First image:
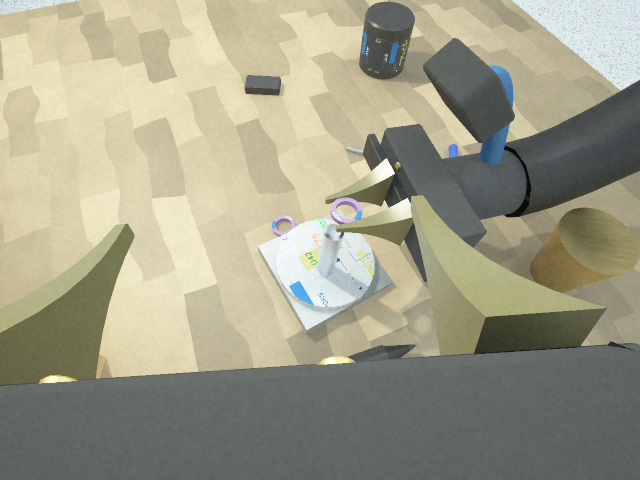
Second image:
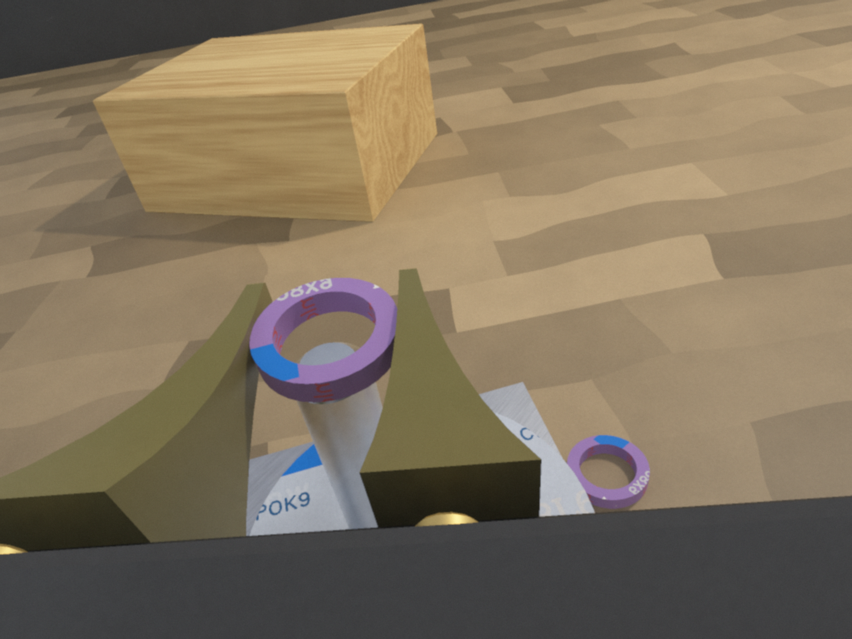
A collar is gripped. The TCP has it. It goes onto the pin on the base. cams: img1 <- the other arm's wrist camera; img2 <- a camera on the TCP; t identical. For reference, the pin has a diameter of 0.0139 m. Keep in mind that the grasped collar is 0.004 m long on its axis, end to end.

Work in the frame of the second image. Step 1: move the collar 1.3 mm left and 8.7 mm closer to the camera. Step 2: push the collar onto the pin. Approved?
Not yet. That move goes the wrong way. Move the collar 1.3 mm left and 8.7 mm farther from the camera. Then slide it straight on.
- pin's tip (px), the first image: (334, 230)
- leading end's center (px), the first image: (345, 213)
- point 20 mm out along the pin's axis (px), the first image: (338, 213)
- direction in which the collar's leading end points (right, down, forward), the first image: [-0.11, 0.53, 0.84]
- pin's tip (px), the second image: (327, 363)
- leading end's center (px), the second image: (330, 346)
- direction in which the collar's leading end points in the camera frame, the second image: [0.11, 0.72, 0.68]
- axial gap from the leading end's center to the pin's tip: 11.7 mm
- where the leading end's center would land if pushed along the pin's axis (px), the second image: (347, 398)
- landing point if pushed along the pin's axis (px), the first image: (343, 223)
